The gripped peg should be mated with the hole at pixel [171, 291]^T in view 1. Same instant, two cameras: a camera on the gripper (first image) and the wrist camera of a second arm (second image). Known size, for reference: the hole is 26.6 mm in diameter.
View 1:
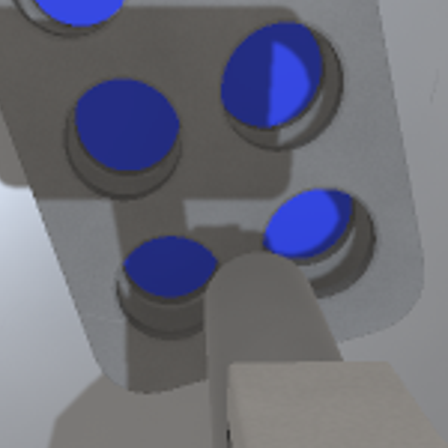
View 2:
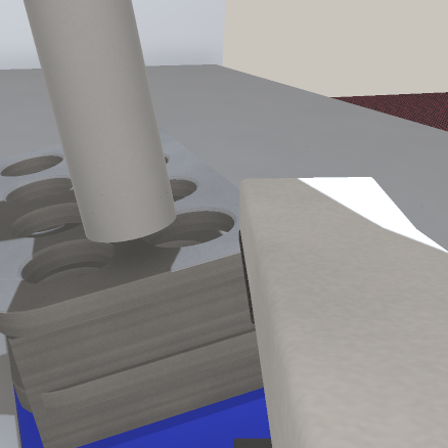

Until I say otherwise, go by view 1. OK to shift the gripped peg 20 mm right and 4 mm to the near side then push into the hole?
Not yet. That move goes the wrong way. Swing the gripped peg's tail end 3° to the far side, pivoting on its leading end. Shift the gripped peg 20 mm left and 4 mm to the near side. Then guide it straight in.

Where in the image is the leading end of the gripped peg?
[258, 305]

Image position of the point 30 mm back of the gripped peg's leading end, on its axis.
[269, 351]

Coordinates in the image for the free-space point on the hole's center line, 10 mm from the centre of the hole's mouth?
[171, 305]

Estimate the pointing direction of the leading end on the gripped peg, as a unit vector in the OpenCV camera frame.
[0.04, -0.43, 0.90]

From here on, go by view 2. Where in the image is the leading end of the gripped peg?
[131, 224]

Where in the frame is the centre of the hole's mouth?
[66, 260]

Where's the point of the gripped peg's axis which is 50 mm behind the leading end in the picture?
[86, 36]

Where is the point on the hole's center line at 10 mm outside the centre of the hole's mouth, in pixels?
[57, 227]

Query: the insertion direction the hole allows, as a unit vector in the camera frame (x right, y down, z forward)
[0.18, 0.88, 0.44]

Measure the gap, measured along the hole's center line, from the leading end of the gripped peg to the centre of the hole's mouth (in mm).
8 mm

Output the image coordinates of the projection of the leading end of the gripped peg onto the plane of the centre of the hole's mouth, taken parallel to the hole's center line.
[136, 250]

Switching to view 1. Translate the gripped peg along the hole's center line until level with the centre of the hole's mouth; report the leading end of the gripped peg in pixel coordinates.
[255, 293]

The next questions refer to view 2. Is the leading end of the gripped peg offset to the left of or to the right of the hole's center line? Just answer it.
Right

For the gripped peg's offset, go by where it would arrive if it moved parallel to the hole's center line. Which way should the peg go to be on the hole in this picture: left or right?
left
